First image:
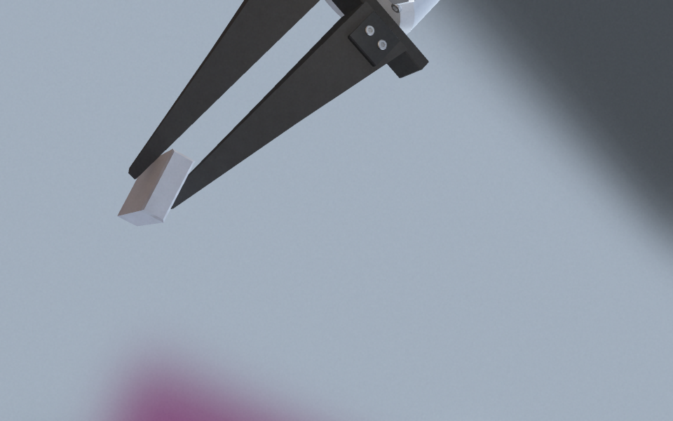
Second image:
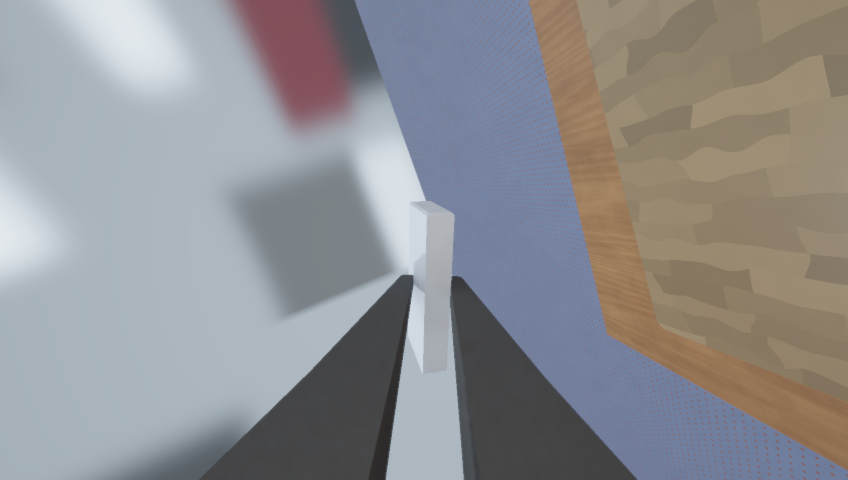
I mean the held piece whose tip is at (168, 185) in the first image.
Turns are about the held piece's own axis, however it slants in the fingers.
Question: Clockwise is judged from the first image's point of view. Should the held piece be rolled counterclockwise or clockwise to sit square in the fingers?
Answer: Clockwise
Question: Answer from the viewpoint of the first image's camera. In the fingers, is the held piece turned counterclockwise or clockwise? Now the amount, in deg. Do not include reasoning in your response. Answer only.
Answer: 17° counterclockwise
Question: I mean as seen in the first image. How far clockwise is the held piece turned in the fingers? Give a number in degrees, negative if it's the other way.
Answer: -17
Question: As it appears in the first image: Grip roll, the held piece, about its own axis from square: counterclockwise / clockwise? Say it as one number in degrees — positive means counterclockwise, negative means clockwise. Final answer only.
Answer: 17
